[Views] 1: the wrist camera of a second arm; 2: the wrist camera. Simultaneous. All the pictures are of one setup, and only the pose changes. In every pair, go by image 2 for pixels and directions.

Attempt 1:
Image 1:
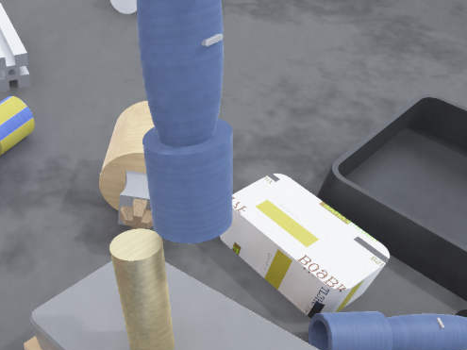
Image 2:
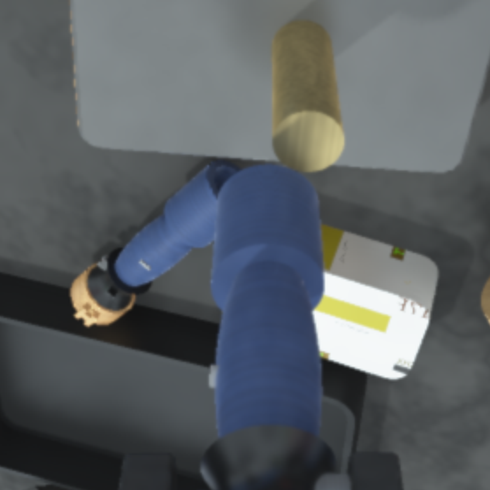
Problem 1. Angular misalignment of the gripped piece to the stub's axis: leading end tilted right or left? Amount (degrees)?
0 deg
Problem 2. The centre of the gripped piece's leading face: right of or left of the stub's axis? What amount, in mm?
7 mm left
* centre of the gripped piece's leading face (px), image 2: x=267, y=205
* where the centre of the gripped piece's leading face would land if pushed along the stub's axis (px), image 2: x=267, y=198

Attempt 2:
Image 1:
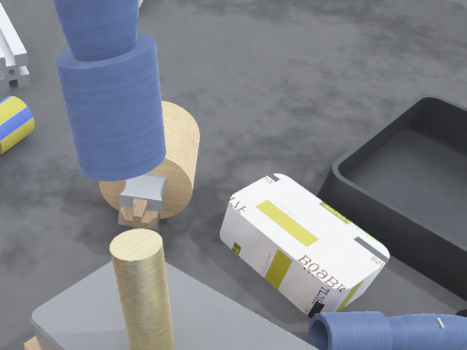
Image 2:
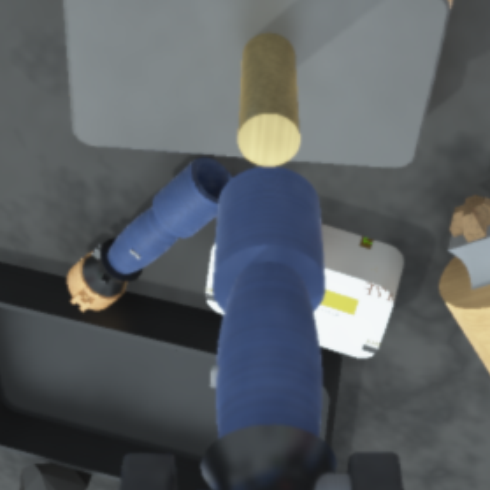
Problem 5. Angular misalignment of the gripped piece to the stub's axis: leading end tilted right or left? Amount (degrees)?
0 deg
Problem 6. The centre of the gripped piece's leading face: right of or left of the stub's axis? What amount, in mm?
0 mm
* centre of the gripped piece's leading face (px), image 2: x=269, y=207
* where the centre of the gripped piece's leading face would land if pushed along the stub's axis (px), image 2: x=269, y=140

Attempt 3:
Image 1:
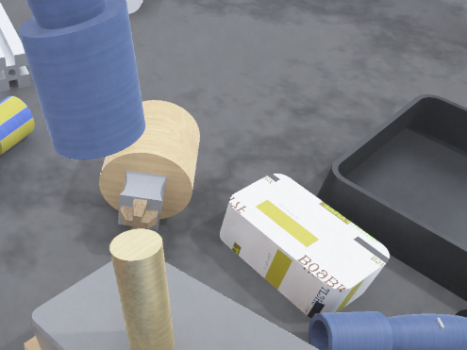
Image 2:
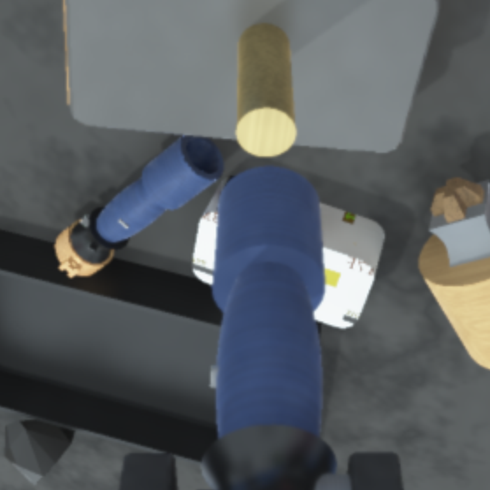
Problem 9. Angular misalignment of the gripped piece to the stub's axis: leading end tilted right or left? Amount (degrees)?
1 deg right
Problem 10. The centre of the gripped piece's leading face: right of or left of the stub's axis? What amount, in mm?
0 mm
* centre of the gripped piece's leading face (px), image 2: x=269, y=207
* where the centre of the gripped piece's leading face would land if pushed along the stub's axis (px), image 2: x=266, y=113

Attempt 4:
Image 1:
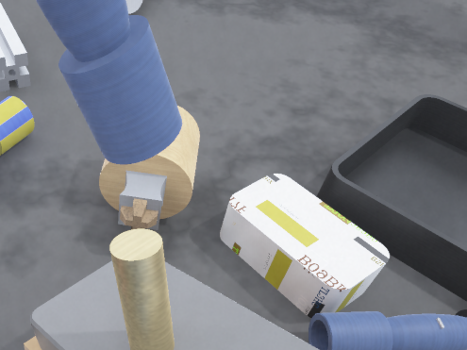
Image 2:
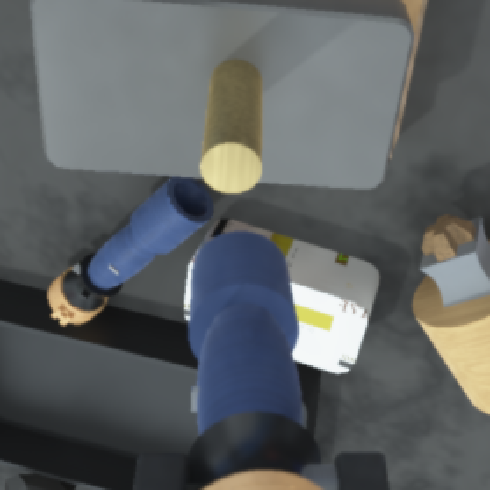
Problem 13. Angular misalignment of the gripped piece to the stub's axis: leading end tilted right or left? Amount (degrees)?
3 deg left
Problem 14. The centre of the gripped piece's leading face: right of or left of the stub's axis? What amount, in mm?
3 mm right
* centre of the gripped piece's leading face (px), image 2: x=240, y=274
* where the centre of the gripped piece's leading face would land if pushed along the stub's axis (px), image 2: x=242, y=201

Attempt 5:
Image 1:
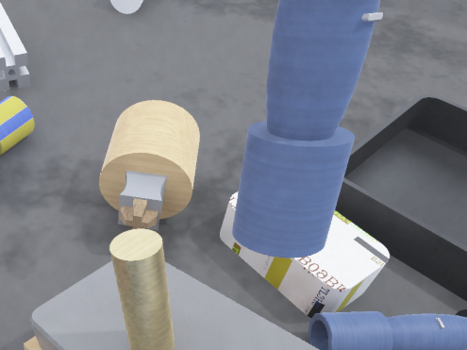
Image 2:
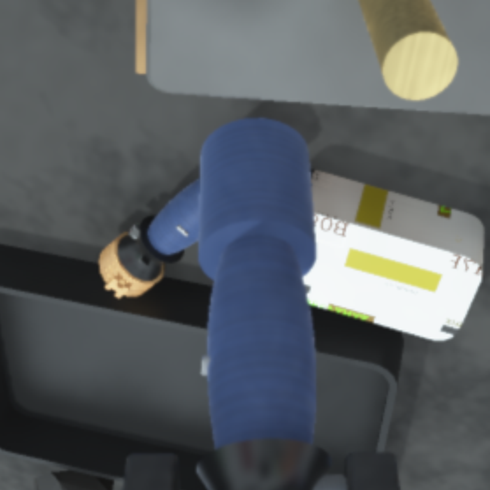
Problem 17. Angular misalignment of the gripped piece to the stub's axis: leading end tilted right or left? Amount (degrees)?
4 deg right
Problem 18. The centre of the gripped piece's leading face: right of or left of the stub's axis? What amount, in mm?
29 mm left
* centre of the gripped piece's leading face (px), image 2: x=254, y=155
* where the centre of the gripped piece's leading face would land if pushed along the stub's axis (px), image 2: x=253, y=142
